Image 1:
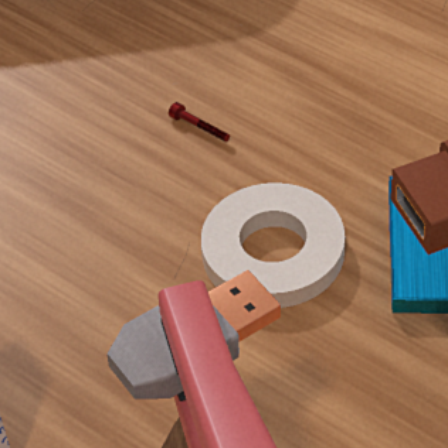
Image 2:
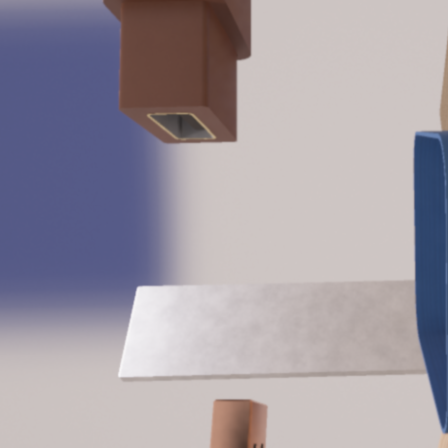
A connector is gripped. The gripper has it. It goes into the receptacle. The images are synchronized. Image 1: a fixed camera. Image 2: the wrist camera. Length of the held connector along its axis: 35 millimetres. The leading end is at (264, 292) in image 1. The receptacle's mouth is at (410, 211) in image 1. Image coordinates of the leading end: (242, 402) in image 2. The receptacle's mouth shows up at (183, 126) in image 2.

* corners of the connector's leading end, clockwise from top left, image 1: (248, 268), (281, 304), (281, 317), (248, 281)
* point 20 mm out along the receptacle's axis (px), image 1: (326, 242)
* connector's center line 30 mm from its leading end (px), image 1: (143, 363)
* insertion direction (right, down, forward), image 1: [0.89, -0.30, 0.34]
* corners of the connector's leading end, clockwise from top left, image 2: (212, 399), (252, 399), (268, 404), (233, 404)
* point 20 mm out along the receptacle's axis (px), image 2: (182, 280)
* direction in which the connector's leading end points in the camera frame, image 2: [0.00, -0.94, 0.33]
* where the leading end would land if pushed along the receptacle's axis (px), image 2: (242, 123)
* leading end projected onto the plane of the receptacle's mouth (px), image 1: (411, 238)
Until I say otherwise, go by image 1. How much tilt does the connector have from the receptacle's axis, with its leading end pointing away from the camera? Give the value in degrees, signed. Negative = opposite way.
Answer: 8
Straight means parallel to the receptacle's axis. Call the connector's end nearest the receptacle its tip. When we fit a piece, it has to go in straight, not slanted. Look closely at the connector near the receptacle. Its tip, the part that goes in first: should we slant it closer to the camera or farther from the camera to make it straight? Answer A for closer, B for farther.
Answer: A
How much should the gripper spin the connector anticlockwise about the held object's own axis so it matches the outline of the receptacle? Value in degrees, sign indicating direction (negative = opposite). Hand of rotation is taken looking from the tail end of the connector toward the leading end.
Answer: 0
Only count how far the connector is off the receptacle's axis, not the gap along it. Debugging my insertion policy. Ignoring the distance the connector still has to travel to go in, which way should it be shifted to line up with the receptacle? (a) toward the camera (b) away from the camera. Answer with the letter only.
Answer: a
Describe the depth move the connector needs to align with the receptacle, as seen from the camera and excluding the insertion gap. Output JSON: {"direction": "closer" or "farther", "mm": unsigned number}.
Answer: {"direction": "closer", "mm": 5.7}
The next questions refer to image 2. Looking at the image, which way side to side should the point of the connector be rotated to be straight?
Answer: Left
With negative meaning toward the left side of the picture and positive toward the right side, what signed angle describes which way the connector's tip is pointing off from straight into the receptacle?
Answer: +4°
